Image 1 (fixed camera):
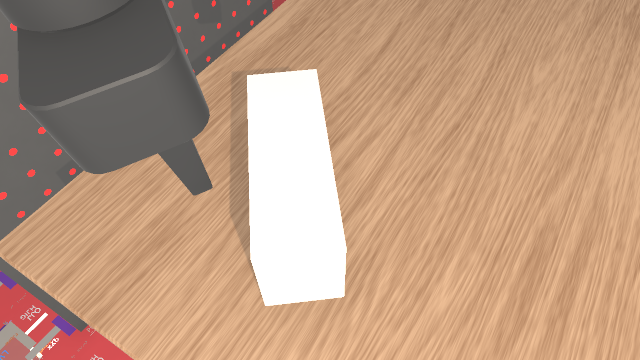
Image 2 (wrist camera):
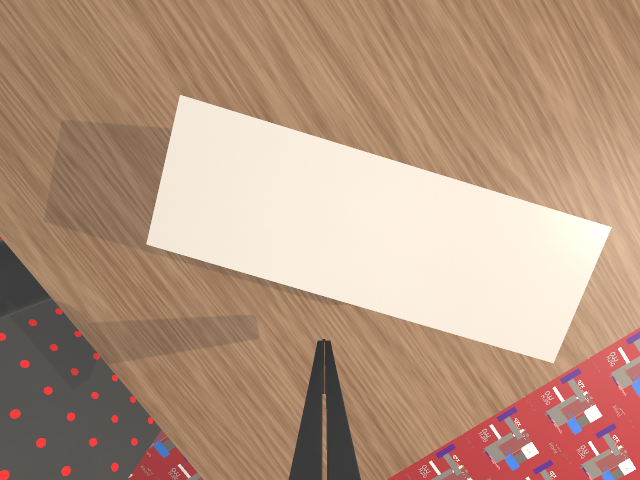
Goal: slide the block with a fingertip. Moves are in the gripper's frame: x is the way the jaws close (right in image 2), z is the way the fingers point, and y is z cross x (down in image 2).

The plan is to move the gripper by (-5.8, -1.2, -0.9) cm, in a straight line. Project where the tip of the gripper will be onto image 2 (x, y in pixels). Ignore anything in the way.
(200, 341)

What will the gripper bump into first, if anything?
Nothing
